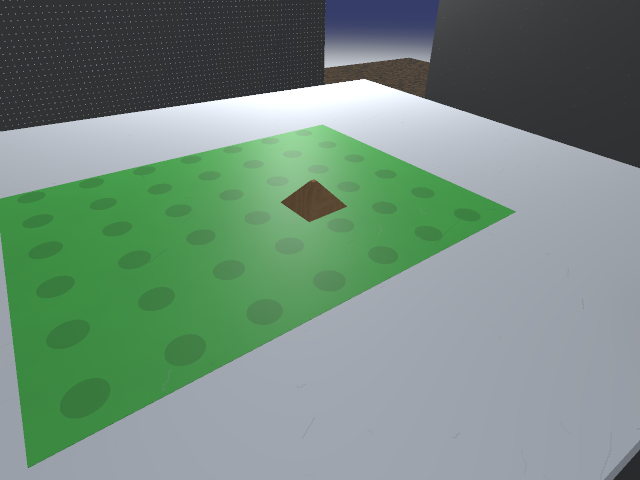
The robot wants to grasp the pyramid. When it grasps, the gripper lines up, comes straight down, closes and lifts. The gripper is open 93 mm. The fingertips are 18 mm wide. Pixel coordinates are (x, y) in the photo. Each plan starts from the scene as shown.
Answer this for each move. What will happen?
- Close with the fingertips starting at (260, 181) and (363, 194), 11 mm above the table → It slips out of the fingers as they lift.
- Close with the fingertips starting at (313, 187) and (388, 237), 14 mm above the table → A finger hits the pyramid on the way in.
